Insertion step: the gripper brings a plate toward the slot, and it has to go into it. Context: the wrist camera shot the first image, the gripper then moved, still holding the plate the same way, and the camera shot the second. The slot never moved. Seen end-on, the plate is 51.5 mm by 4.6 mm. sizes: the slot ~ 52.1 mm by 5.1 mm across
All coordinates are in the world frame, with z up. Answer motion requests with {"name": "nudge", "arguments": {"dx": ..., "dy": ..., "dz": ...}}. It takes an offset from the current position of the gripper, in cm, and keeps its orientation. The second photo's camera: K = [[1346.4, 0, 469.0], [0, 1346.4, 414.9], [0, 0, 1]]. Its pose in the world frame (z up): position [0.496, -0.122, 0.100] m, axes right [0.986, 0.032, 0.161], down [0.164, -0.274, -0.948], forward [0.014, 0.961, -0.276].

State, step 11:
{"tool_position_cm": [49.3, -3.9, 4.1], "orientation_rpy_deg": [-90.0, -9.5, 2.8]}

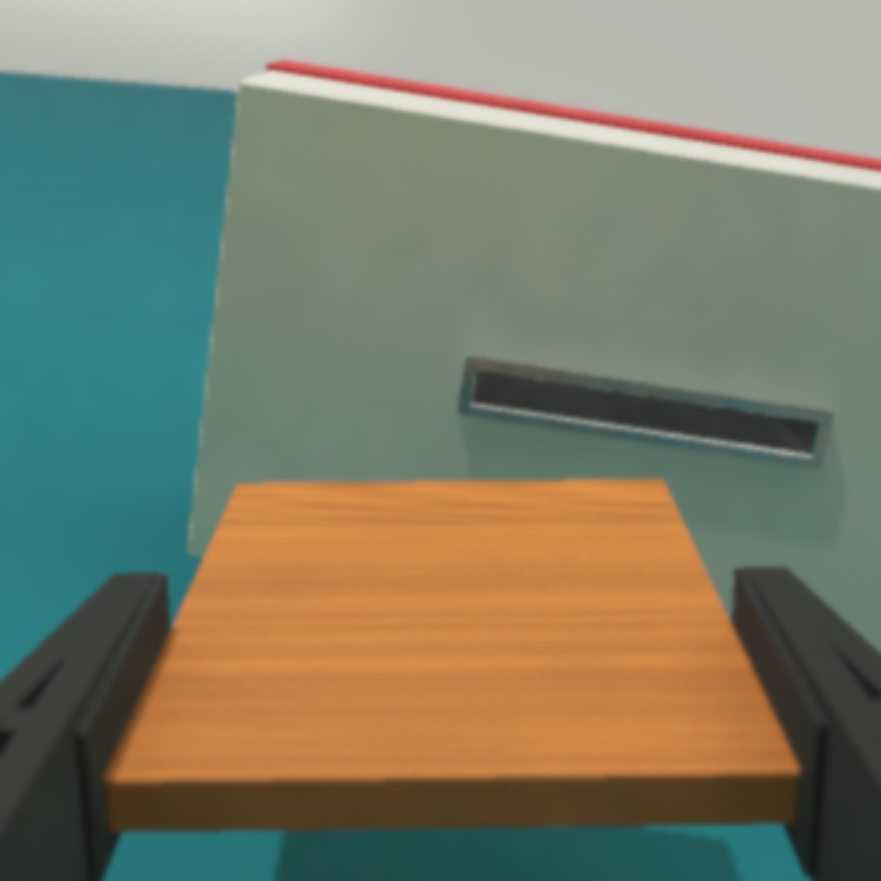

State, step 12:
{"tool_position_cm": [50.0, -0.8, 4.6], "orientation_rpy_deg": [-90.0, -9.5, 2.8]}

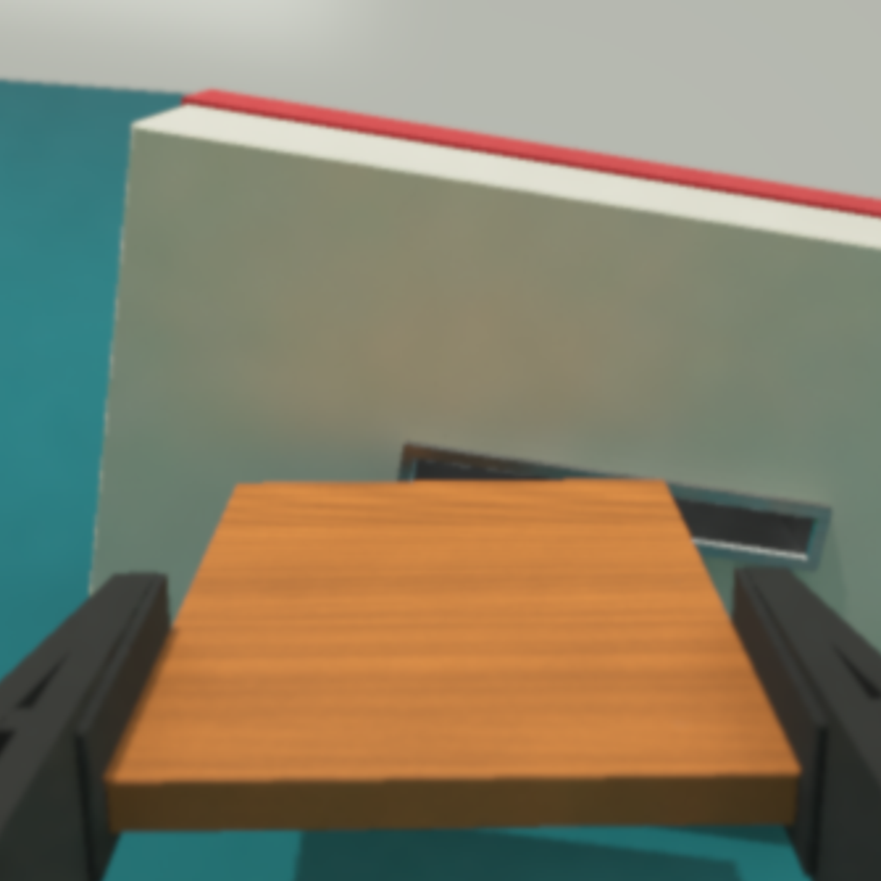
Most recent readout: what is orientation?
[-90.0, -9.5, 2.8]

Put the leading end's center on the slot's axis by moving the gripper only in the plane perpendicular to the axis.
{"name": "nudge", "arguments": {"dx": 2.1, "dy": 0.1, "dz": -0.1}}
